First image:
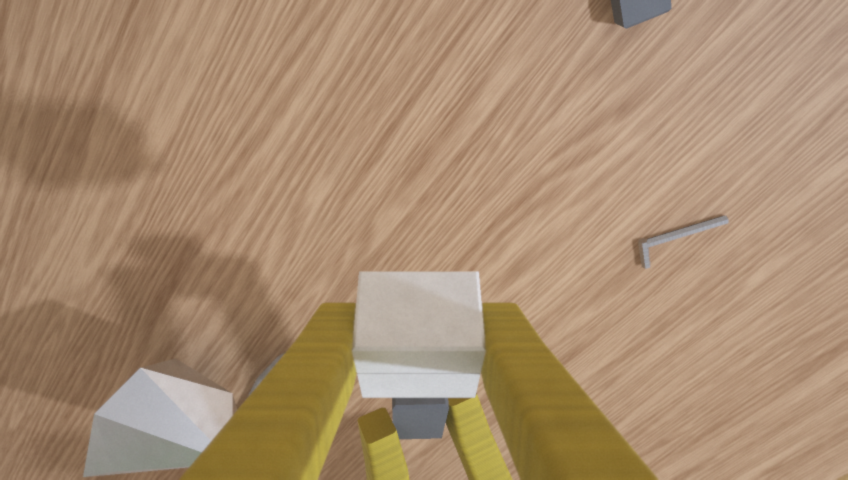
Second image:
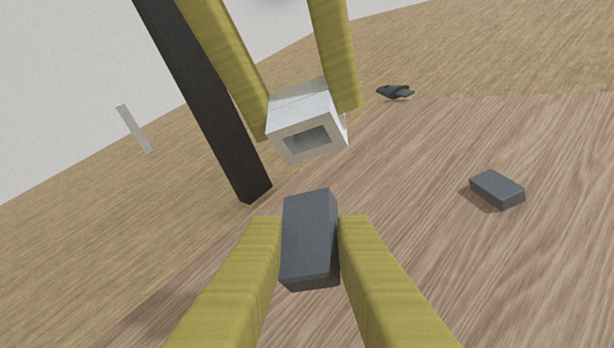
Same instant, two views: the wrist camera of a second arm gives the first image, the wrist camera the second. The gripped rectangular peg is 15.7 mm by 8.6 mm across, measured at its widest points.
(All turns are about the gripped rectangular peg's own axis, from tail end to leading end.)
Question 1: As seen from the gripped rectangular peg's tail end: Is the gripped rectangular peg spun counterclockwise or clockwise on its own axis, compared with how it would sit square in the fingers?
Counterclockwise
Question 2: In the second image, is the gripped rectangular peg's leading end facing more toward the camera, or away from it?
Away
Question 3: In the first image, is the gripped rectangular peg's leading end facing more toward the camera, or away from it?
Toward
